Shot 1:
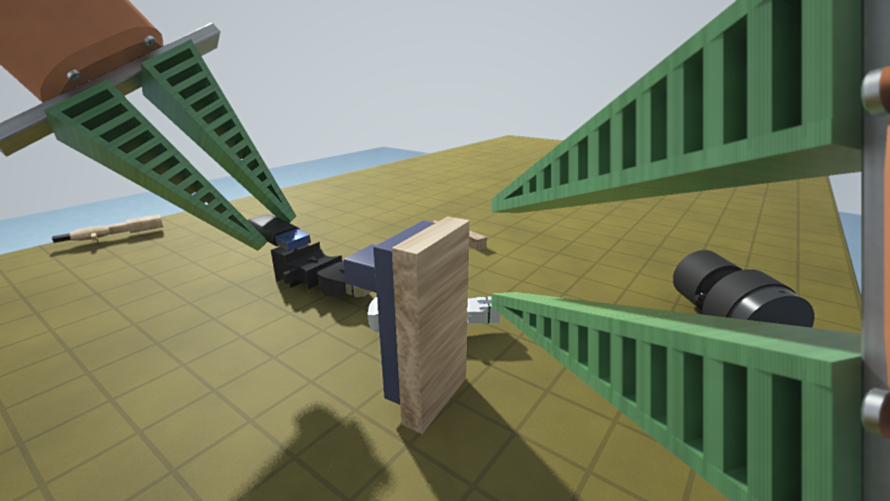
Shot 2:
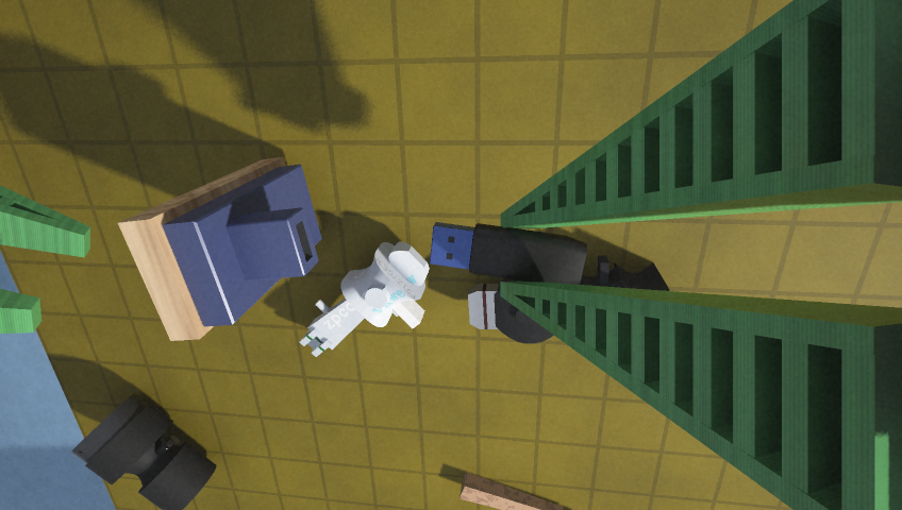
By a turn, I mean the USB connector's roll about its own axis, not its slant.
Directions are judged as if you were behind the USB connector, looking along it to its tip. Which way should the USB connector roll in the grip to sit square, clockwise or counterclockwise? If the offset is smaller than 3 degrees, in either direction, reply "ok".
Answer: clockwise

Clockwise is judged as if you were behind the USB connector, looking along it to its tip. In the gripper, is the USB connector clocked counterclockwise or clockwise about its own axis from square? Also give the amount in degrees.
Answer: 21 degrees counterclockwise

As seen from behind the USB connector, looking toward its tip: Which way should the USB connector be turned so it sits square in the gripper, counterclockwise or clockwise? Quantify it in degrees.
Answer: 21 degrees clockwise

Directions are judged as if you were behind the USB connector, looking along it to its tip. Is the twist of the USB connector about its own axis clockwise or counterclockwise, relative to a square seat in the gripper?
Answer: counterclockwise

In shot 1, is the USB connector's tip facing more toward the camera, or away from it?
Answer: toward
